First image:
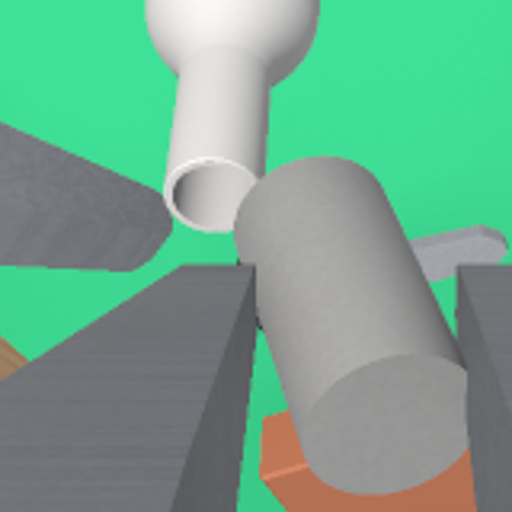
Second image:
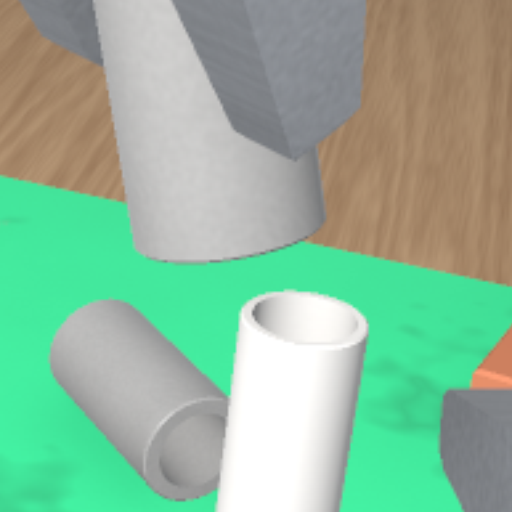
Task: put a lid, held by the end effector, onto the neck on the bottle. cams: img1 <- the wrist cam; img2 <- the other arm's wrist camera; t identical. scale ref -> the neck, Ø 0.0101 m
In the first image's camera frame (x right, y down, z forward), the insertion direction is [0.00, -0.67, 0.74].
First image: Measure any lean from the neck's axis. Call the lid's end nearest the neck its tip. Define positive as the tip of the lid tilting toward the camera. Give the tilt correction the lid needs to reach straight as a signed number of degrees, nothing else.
8
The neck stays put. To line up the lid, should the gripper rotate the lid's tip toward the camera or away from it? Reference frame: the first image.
Rotate the tip 8° toward the camera.
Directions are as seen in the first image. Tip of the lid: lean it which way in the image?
Right
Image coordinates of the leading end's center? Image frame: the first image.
(311, 221)
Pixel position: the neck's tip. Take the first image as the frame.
(213, 197)
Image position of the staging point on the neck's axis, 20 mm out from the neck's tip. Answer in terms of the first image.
(198, 342)
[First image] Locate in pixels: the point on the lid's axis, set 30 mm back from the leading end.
(392, 424)
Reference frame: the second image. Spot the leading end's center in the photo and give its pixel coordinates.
(229, 233)
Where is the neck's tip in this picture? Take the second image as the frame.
(304, 318)
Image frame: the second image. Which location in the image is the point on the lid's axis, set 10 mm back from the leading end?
(212, 115)
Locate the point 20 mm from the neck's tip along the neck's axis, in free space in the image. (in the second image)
(339, 76)
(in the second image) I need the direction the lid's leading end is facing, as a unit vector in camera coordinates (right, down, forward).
[0.19, 0.93, 0.32]
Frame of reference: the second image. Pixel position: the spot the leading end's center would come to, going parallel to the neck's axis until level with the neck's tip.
(225, 270)
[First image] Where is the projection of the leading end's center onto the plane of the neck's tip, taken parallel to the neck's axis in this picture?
(311, 198)
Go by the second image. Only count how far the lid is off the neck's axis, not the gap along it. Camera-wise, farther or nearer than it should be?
Farther
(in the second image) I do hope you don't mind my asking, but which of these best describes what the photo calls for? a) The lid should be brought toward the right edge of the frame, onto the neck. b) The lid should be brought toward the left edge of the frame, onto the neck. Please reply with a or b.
a
